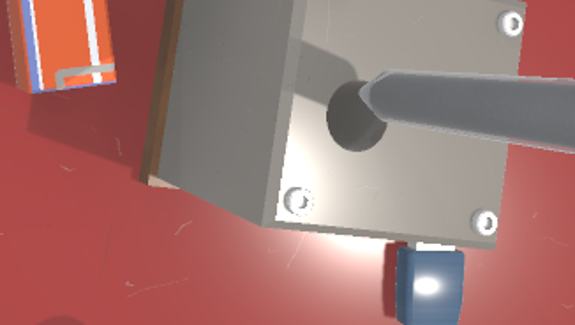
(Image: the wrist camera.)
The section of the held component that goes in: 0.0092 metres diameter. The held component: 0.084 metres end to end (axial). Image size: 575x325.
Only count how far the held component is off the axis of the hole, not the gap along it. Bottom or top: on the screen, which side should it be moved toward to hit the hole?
bottom
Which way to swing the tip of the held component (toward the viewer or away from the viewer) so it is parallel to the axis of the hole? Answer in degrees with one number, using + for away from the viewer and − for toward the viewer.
0
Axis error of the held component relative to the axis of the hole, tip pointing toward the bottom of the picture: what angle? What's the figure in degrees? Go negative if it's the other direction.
-1
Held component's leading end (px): (364, 93)
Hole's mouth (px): (357, 115)
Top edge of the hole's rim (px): (361, 80)
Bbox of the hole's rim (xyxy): [326, 79, 388, 151]
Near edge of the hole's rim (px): (326, 112)
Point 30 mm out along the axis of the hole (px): (476, 131)
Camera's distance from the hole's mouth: 14.4 cm
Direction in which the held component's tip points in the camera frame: [-0.31, -0.02, 0.95]
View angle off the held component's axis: 34°
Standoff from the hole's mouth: 1.8 mm
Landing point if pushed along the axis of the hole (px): (358, 92)
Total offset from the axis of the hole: 4.3 mm
